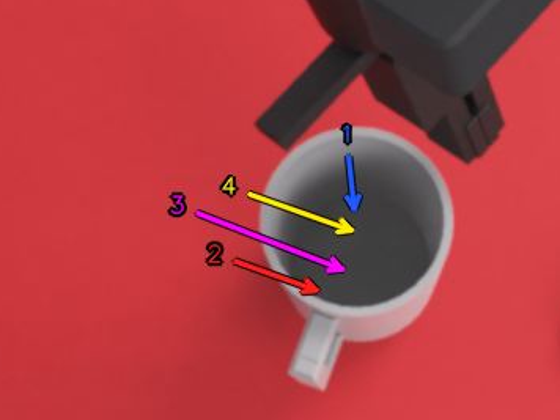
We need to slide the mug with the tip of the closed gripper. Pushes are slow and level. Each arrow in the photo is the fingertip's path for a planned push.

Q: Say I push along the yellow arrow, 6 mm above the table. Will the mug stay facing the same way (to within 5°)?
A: No.
